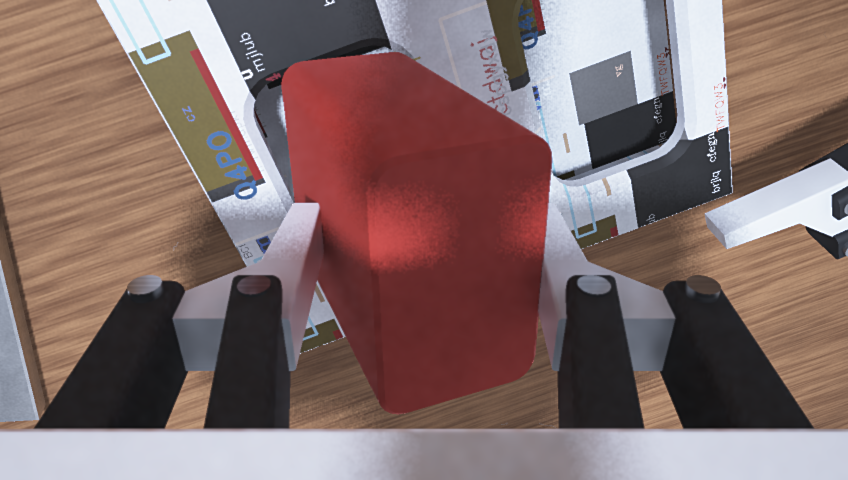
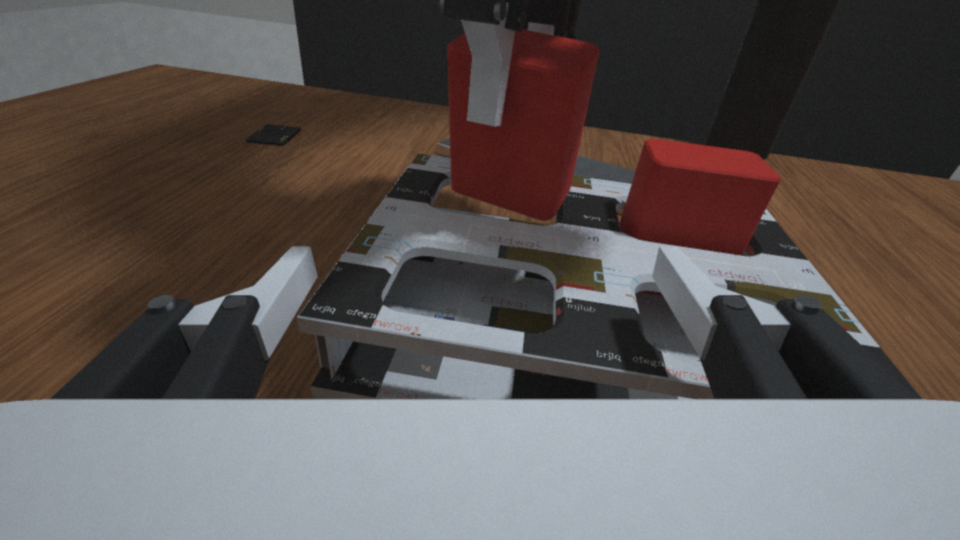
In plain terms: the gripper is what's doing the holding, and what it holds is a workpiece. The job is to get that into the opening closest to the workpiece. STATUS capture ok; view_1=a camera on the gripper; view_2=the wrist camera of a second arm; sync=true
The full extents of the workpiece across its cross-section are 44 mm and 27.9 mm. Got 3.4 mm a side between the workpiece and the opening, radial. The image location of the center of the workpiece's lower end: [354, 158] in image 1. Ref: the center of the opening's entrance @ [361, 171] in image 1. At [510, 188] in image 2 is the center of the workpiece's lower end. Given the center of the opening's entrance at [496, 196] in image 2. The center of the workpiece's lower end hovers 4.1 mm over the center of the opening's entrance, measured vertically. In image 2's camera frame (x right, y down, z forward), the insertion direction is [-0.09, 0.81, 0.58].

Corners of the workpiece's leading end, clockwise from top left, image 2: [478, 158], [570, 186], [548, 223], [449, 190]
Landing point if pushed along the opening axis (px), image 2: [509, 197]
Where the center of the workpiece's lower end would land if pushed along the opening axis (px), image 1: [352, 151]

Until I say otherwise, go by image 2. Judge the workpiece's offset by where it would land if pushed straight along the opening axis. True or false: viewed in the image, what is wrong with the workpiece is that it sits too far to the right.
True

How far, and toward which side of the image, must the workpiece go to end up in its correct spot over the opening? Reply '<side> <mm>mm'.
left 5mm

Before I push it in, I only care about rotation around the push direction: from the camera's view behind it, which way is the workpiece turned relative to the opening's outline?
Clockwise

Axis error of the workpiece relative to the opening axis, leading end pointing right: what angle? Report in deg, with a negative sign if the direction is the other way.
2

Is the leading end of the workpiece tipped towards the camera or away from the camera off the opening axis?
Away

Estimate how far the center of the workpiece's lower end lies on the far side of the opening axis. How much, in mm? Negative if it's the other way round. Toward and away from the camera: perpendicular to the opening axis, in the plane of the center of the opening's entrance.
0
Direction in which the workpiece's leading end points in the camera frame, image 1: [-0.38, -0.44, 0.81]
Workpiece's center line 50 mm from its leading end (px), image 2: [522, 63]
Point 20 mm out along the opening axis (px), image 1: [372, 212]
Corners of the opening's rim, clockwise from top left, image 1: [239, 95], [398, 36], [463, 234], [331, 283]
